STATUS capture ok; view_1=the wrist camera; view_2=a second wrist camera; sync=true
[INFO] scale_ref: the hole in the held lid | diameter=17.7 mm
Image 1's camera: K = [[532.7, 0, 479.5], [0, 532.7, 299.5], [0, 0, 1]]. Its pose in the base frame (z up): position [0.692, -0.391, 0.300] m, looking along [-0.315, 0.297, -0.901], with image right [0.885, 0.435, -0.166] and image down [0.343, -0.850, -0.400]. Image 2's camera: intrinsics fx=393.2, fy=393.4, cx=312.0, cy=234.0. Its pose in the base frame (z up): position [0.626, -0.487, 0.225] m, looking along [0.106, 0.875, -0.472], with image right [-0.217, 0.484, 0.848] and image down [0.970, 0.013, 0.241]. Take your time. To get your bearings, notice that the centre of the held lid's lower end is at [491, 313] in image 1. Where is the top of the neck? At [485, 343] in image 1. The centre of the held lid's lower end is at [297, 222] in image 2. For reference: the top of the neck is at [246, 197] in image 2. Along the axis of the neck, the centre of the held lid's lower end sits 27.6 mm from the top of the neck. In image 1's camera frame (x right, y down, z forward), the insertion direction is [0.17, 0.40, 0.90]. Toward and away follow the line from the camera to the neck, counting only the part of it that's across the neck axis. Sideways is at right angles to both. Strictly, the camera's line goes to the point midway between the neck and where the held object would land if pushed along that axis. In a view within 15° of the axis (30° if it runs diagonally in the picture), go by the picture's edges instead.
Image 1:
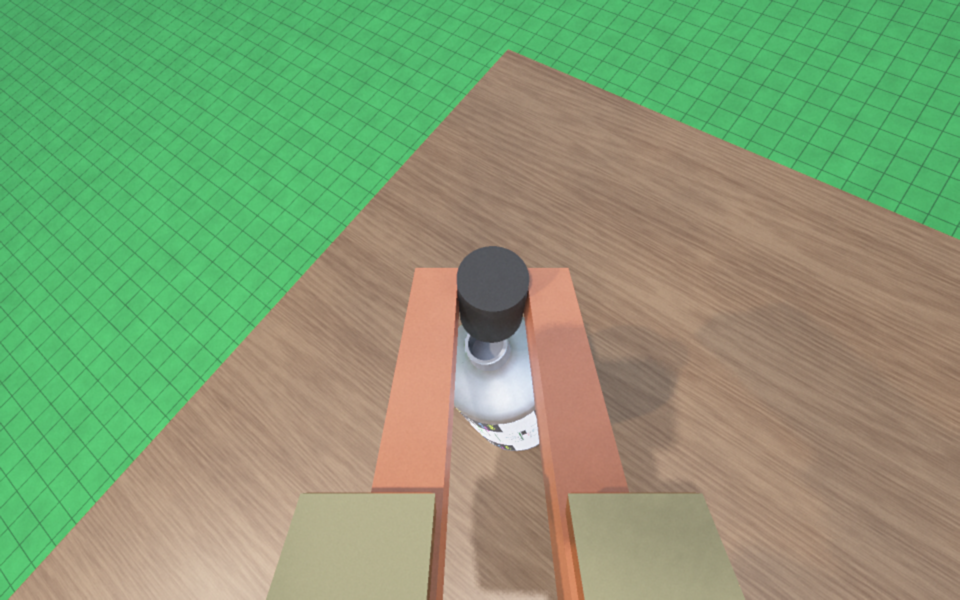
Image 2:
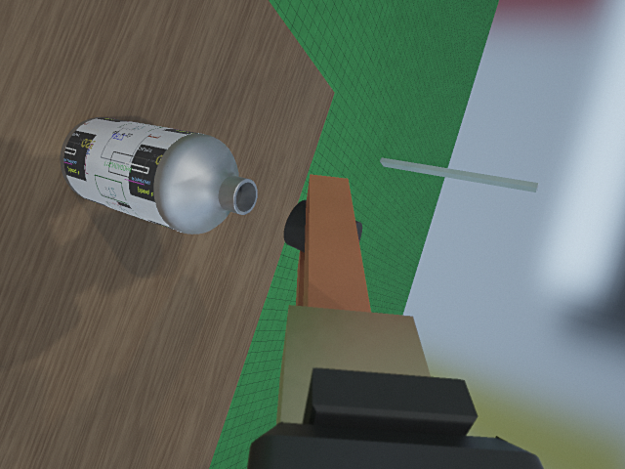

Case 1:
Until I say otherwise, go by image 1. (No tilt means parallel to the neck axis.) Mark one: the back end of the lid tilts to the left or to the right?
right
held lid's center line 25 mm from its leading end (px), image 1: [492, 279]
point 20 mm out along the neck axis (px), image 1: [476, 324]
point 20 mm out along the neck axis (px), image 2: [281, 206]
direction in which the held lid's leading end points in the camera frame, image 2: [-0.84, -0.38, 0.38]
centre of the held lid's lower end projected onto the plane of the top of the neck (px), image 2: [248, 209]
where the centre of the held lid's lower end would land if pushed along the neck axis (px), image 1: [501, 340]
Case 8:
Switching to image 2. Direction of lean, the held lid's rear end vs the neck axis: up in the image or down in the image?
down
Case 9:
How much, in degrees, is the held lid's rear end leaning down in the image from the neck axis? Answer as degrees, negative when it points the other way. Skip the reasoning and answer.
+8
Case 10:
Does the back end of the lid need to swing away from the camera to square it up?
No
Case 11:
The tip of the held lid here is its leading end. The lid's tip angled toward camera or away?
toward
